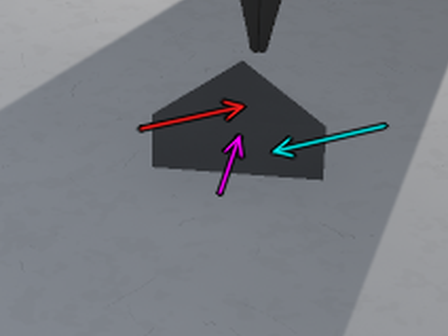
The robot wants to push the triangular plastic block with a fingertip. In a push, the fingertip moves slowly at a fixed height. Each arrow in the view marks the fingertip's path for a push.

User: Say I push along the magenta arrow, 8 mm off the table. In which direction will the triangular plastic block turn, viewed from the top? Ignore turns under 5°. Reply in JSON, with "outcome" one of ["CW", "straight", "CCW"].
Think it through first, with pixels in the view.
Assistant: The push goes from (219, 193) to (238, 137).
In the view, it goes mostly up.
The center of mass is at (239, 125). Projected to the push's height, it's at (238, 135).
The push's line passes through the center of mass.
Pushing up, through the center of mass, slides it with almost no turn.
Answer: {"outcome": "straight"}
